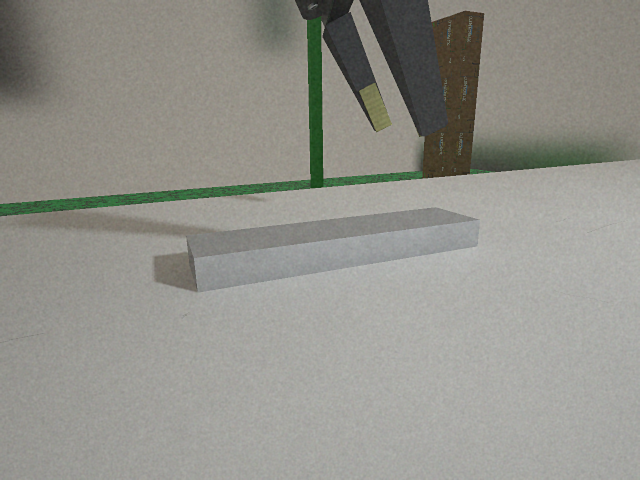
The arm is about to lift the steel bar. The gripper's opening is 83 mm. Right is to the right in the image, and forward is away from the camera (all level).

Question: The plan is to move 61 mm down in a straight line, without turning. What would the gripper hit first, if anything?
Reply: The table
